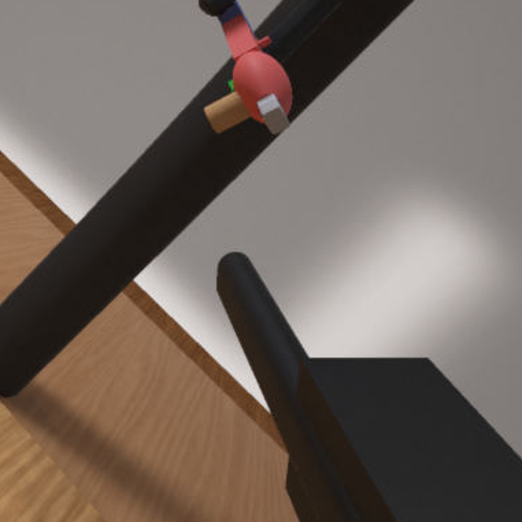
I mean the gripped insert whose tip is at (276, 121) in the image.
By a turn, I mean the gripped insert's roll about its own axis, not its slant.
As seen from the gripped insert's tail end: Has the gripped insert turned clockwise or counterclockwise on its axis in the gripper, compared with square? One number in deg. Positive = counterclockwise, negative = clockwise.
12
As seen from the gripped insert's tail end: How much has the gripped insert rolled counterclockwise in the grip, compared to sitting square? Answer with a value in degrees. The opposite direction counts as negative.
12
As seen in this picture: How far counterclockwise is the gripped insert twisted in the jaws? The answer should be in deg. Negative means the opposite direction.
-12
